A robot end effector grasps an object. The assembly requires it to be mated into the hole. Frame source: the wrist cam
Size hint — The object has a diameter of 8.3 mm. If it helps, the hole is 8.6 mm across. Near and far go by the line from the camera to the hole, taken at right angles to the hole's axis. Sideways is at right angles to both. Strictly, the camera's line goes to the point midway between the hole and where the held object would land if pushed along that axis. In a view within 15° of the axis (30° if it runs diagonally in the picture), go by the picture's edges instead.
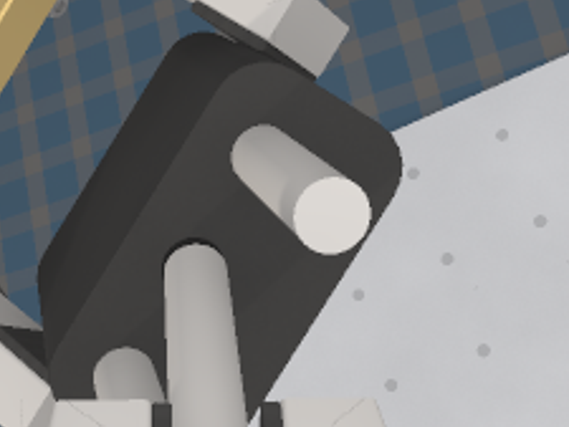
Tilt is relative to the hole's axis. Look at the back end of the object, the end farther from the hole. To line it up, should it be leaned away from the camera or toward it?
Toward it

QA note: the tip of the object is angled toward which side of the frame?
Right

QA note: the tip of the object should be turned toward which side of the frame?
Left
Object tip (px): (195, 272)
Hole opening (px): (193, 268)
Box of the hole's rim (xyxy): [161, 237, 224, 298]
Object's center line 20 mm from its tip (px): (202, 354)
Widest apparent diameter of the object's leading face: 63 px
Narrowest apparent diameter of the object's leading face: 55 px
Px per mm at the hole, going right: 7.5
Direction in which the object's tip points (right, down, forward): [-0.03, -0.38, 0.92]
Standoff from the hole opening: 2 mm
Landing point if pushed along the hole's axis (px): (193, 268)
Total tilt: 14°
